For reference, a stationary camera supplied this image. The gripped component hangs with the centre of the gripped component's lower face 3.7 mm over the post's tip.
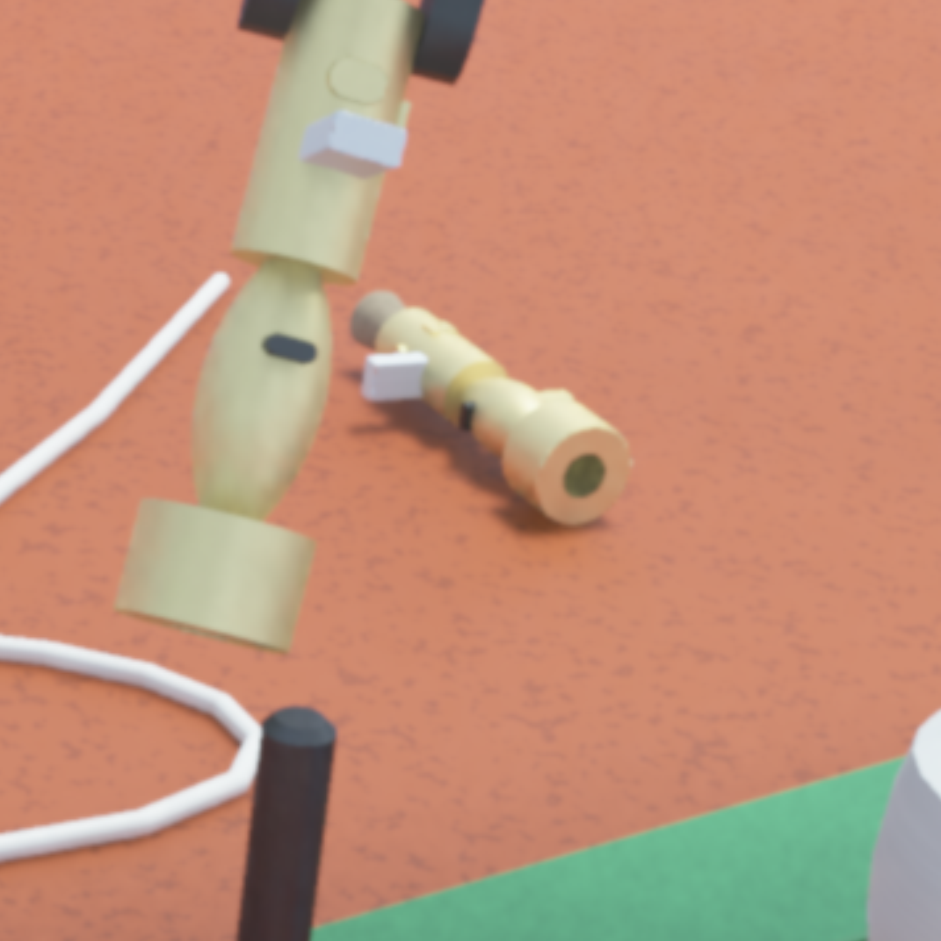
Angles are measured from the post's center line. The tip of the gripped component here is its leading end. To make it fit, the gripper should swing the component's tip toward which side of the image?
Right

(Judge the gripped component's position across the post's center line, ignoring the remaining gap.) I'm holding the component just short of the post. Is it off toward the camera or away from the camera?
It's off away from the camera.

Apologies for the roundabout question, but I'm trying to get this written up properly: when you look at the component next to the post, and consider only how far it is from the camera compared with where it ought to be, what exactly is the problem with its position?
It's too far from the camera

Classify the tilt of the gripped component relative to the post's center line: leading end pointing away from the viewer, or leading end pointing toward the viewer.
toward

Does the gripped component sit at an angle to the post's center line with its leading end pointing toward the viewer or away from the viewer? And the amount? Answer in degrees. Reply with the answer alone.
toward, 26.9°

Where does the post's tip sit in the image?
(300, 717)

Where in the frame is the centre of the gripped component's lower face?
(200, 633)

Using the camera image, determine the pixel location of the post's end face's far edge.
(301, 705)

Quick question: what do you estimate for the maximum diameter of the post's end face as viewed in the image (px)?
52 px

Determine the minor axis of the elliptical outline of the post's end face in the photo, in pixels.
23 px

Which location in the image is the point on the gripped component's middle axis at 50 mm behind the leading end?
(341, 79)

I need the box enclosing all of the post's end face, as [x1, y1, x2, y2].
[274, 705, 326, 729]

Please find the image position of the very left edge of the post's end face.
(274, 714)

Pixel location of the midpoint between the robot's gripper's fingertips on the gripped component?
(347, 54)

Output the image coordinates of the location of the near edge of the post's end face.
(299, 728)

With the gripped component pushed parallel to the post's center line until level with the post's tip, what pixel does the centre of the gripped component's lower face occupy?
(196, 671)

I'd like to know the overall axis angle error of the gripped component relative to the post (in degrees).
27.9°
